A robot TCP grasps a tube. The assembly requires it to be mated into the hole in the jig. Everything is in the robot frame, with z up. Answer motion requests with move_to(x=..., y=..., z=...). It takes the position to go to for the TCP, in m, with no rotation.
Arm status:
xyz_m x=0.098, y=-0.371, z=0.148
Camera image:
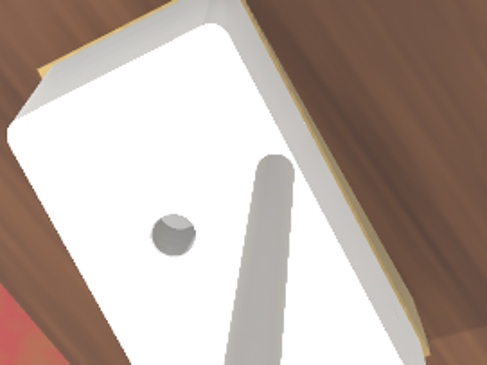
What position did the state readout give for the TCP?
x=0.098, y=-0.371, z=0.148
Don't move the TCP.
move_to(x=0.098, y=-0.371, z=0.148)
